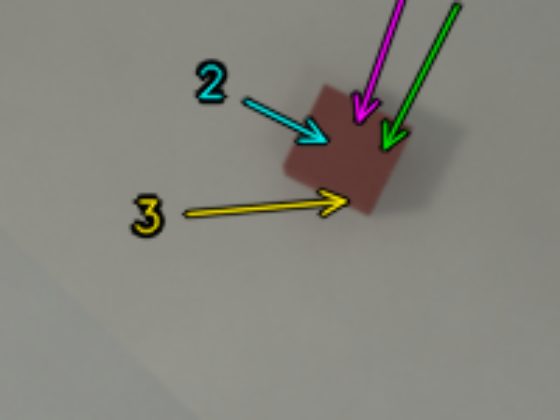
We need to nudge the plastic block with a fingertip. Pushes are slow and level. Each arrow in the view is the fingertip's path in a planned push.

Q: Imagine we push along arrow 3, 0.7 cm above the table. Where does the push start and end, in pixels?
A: From (187, 214) to (344, 201)

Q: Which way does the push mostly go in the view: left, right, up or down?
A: right

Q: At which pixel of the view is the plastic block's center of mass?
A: (347, 151)

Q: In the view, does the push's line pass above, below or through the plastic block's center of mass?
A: Below it

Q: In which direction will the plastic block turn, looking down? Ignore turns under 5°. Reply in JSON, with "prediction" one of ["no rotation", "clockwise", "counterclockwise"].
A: {"prediction": "counterclockwise"}
